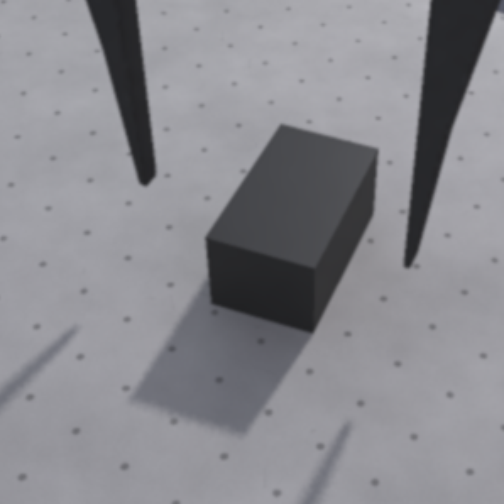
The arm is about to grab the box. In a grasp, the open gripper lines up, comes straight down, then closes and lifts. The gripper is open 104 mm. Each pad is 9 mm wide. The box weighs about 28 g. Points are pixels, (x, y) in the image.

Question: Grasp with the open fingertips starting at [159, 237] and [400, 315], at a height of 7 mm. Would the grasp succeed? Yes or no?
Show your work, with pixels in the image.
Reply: Way in: clear.
The fingers overlap it by 29 mm from their tips.
Width at the pads: 42 mm
Once gripped, the pads press on it head-on.
Weight: about 28 g
Center of mass: [296, 224], 19 mm horizontally from the middle of where it's gripped
The pads can hold that.
Answer: Yes
